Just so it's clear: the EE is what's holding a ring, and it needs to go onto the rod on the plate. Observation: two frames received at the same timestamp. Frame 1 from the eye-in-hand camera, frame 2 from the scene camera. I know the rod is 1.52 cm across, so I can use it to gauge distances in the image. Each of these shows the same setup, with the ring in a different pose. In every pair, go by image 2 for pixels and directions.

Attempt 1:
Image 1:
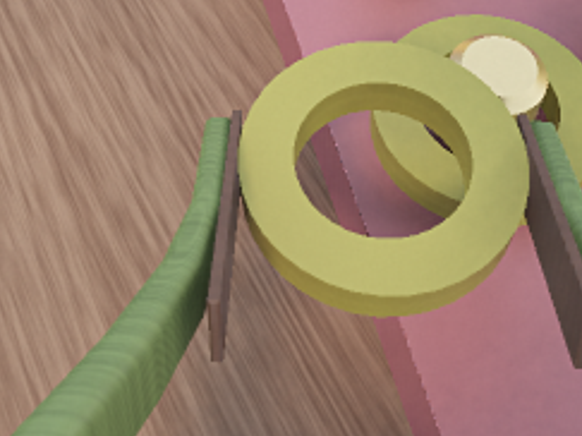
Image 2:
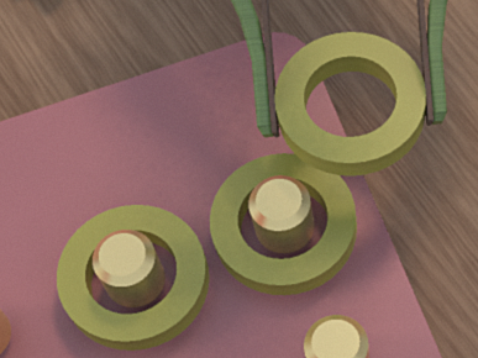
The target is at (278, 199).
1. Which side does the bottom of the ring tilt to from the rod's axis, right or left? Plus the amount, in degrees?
0 degrees

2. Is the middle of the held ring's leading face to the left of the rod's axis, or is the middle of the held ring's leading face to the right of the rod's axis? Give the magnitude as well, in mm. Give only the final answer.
21 mm right
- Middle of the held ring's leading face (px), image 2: (351, 110)
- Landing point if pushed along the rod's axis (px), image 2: (352, 116)
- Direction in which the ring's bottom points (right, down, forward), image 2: [0.01, 0.37, 0.93]

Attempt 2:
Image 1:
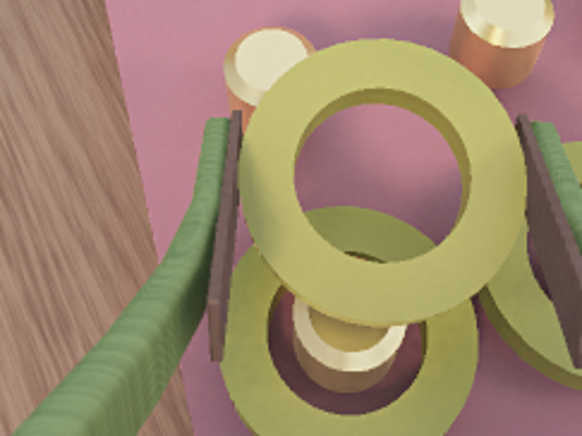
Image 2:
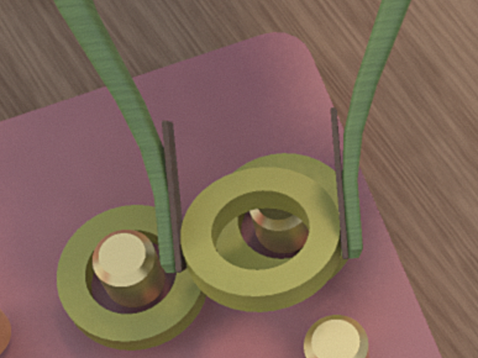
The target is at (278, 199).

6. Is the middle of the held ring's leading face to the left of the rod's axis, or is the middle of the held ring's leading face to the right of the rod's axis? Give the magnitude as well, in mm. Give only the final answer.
6 mm left
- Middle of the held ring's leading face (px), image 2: (263, 246)
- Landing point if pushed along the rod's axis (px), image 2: (266, 256)
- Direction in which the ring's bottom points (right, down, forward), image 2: [0.03, 0.54, 0.84]

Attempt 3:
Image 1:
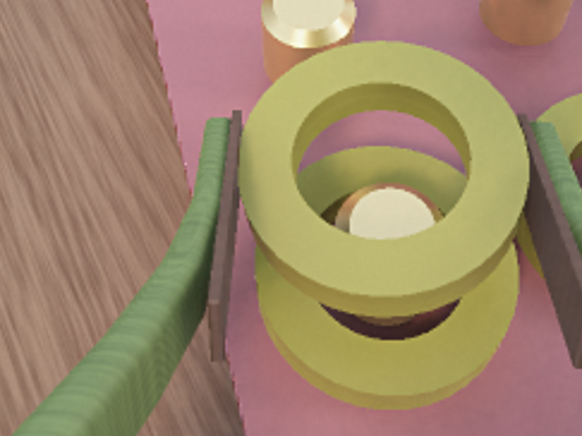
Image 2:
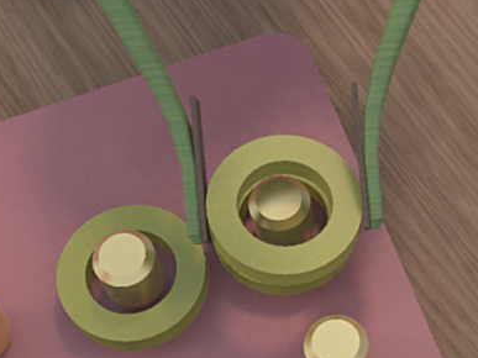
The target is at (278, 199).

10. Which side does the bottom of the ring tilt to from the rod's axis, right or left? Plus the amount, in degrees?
5 degrees left

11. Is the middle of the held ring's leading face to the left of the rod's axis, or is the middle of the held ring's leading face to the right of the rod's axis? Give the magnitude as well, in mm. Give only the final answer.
1 mm right
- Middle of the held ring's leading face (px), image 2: (285, 216)
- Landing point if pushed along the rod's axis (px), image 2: (285, 219)
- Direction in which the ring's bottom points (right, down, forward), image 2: [-0.08, 0.38, 0.92]

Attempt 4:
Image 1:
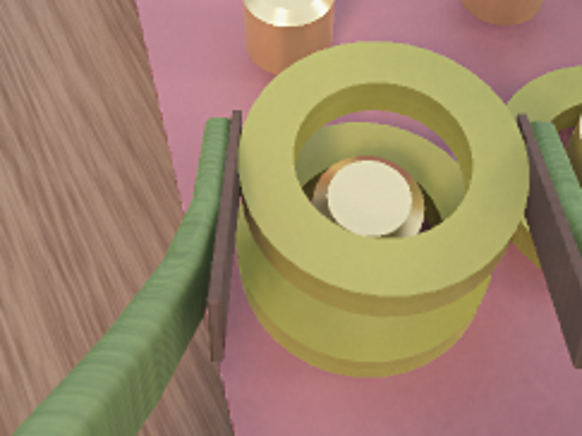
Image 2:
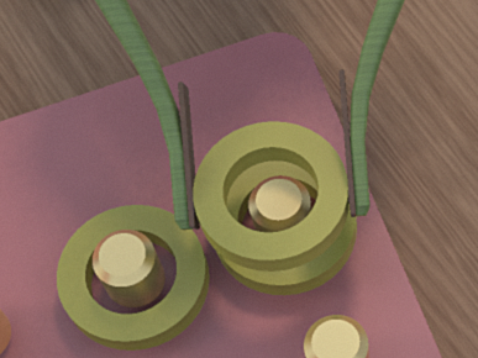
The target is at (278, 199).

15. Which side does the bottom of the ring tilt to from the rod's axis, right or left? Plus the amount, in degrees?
0 degrees

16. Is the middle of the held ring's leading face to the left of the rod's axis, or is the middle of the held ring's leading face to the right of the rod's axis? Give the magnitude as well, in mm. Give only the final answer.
1 mm left
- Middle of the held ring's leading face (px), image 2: (273, 202)
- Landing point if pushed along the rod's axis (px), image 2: (274, 205)
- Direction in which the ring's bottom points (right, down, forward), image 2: [0.01, 0.37, 0.93]
